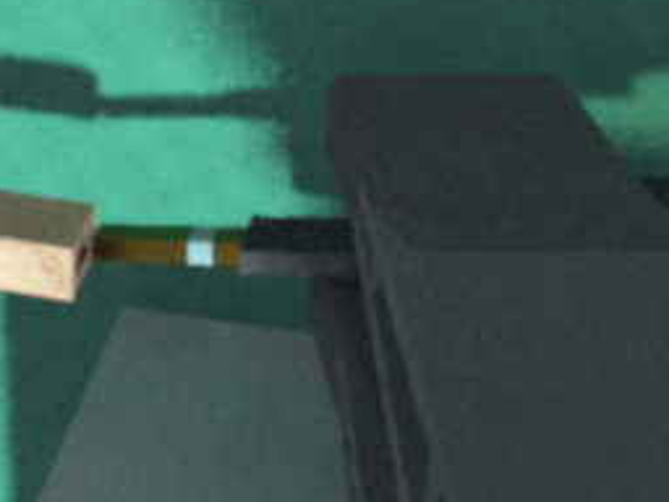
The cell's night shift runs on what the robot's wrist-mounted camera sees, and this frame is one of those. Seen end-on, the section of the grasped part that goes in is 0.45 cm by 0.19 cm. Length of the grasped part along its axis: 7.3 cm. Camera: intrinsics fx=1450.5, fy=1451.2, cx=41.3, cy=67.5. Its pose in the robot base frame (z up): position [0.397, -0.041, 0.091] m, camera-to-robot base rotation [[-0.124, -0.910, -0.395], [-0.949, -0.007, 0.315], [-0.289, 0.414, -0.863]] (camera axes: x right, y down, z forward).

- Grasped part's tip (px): (96, 240)
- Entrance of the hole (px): (83, 251)
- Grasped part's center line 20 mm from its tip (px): (321, 245)
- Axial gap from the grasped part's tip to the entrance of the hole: 0.3 mm
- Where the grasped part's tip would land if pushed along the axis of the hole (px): (93, 239)
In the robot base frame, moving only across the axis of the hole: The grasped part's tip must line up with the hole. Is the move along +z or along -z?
+z
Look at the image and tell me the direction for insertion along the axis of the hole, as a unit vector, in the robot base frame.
[0.13, 0.99, 0.00]
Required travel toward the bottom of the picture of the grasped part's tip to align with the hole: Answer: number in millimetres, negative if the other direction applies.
+1.2
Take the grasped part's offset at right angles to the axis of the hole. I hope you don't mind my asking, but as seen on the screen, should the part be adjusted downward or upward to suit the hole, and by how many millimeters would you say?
Downward, 1.2 mm
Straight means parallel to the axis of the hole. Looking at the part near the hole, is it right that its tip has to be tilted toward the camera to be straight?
Yes
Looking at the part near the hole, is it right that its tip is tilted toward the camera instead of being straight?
No
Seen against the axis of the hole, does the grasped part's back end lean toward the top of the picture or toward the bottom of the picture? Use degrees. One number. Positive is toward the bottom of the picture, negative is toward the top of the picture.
-8
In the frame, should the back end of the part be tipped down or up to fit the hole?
down
